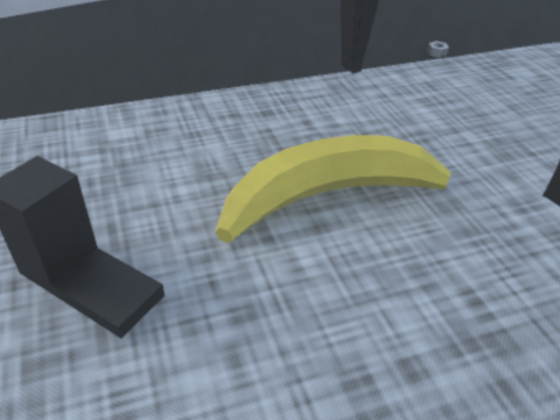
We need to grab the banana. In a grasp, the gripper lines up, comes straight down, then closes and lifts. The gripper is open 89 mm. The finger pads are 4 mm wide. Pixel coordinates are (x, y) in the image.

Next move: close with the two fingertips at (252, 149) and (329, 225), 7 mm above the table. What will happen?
It's held firmly, and lifts cleanly.
